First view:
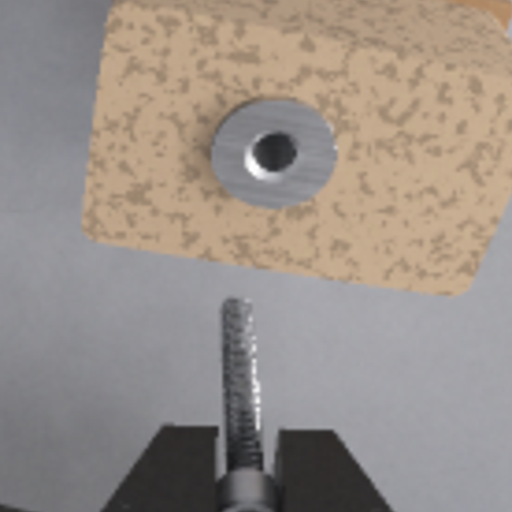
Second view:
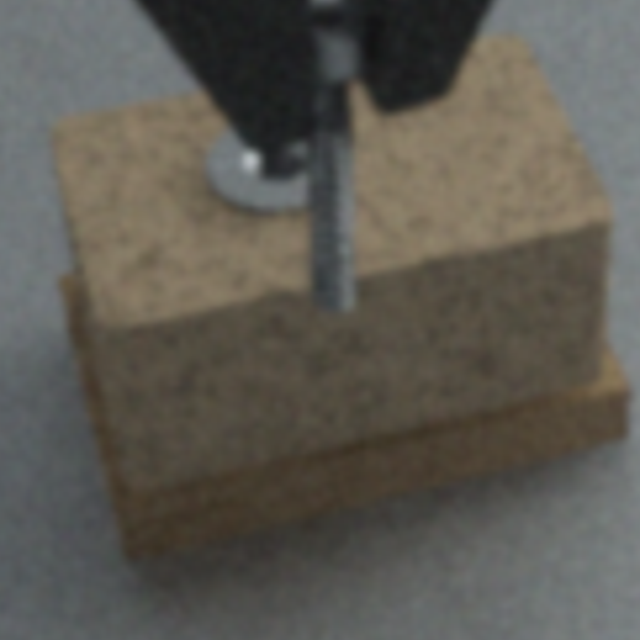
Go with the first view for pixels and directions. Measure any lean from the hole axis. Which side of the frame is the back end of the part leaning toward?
Right
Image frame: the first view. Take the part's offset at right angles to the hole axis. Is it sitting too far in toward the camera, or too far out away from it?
Too far out away from it
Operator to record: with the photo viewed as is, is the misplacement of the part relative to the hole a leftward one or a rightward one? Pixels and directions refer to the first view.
Leftward
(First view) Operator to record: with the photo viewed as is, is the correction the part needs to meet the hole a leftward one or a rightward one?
Rightward
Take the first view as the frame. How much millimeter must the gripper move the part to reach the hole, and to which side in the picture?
6.1 mm to the right
